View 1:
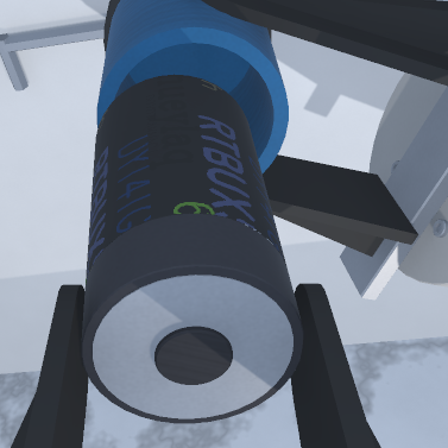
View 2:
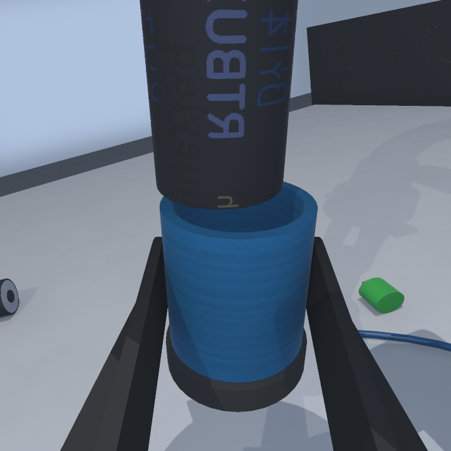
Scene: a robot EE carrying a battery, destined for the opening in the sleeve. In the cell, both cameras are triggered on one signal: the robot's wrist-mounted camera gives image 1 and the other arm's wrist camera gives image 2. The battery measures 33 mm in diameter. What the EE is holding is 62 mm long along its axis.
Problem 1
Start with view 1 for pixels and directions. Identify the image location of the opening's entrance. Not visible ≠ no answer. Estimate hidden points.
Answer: (192, 121)
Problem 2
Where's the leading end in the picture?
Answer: (173, 147)
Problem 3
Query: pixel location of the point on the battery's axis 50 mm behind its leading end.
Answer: (188, 303)
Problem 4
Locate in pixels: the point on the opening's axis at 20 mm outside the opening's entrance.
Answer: (195, 170)
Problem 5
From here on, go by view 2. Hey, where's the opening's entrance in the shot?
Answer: (238, 201)
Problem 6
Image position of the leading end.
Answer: (219, 182)
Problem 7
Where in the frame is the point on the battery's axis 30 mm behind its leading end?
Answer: (219, 59)
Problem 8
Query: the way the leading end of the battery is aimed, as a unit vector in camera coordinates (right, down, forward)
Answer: [0.00, 0.87, 0.49]
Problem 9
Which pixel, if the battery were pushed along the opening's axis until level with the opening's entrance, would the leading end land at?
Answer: (219, 197)
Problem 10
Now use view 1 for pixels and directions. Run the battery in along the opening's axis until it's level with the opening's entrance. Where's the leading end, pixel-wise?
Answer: (173, 137)
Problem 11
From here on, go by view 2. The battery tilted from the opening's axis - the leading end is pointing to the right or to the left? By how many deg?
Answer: 0 degrees
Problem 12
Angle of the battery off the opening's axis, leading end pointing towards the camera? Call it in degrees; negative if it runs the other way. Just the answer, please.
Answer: -2
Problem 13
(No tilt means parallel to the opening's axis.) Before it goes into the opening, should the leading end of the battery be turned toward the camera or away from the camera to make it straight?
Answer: toward
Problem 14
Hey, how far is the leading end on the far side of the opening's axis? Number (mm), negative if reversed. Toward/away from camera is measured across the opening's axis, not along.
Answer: 2.6
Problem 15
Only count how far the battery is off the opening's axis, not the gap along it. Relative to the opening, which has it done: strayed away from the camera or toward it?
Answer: away
